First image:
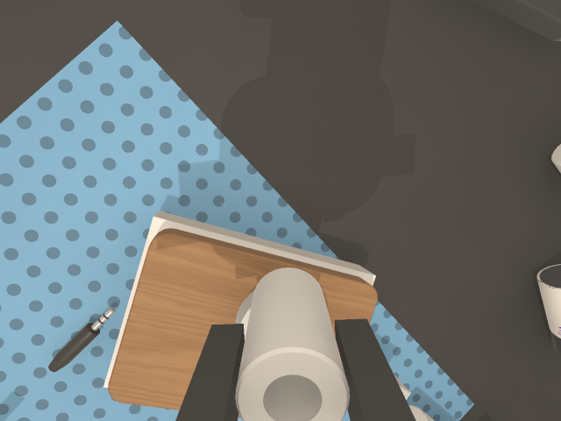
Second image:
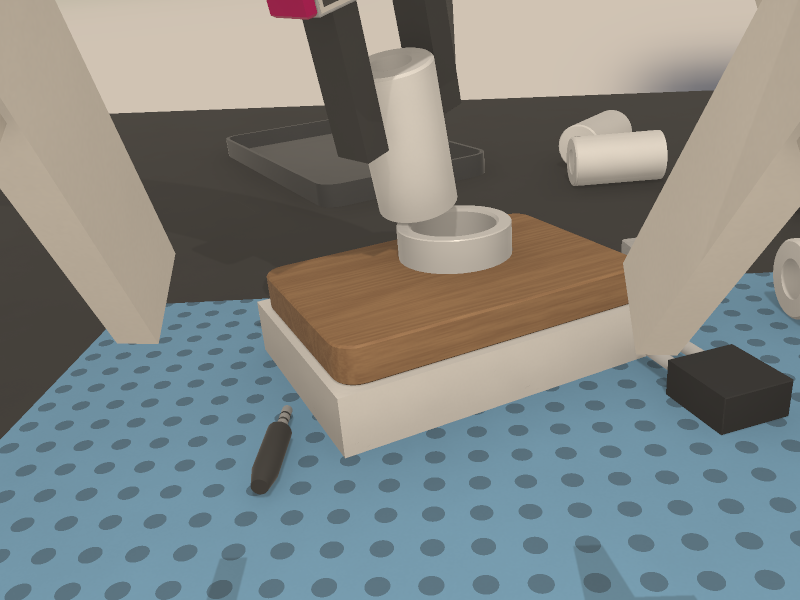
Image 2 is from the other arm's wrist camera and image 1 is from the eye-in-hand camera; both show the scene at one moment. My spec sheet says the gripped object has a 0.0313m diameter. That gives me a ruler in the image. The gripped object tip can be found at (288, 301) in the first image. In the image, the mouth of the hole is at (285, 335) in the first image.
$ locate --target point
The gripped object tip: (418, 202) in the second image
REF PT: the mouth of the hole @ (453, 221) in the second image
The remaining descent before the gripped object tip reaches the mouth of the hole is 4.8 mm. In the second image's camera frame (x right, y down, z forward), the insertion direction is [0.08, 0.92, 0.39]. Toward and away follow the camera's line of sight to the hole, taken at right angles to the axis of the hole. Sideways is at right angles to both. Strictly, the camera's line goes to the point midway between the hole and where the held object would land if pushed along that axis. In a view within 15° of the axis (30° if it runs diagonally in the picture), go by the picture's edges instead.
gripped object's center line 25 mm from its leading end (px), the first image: (289, 333)
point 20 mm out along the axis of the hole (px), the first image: (297, 360)
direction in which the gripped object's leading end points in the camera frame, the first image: [0.00, -0.21, 0.98]
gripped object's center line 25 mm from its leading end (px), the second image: (406, 144)
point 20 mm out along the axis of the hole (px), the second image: (450, 170)
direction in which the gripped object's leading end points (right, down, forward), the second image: [0.19, 0.80, 0.57]
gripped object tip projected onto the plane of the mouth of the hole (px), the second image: (419, 213)
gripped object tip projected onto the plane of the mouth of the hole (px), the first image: (285, 296)

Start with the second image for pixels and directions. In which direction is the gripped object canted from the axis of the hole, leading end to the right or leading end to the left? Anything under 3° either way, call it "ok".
right

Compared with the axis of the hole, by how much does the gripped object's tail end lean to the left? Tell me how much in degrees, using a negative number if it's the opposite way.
6

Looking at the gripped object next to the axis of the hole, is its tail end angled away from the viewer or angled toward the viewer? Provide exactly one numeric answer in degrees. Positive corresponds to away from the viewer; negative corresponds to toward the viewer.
-12

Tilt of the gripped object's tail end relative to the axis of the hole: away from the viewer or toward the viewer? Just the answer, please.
toward

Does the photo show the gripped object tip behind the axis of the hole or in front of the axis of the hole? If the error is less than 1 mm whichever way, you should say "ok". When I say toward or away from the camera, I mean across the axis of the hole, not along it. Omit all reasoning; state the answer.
behind

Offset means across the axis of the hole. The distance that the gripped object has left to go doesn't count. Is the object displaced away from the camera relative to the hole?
Yes

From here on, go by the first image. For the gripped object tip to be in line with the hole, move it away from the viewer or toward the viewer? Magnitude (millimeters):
16.7 mm away

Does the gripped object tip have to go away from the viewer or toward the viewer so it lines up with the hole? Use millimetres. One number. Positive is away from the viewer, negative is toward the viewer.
16.7
